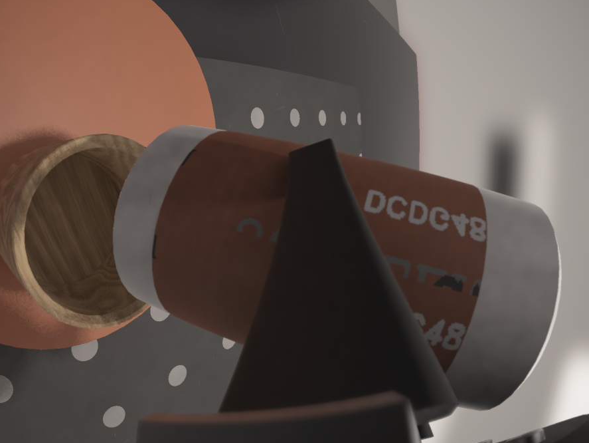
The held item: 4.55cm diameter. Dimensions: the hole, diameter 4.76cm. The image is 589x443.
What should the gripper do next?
Swing the held item's tail end 5° up in the image and 19° toward the camera, pivoting on its leading end. Move the held item 9.1 mm down in the image and 7.9 mm toward the camera. Then push it straight in.
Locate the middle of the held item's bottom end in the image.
(171, 214)
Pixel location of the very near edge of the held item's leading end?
(118, 199)
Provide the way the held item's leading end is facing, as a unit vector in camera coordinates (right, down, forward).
[-0.92, -0.24, 0.29]
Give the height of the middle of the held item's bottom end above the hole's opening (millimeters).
16.1 mm
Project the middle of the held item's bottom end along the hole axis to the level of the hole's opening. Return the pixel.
(138, 208)
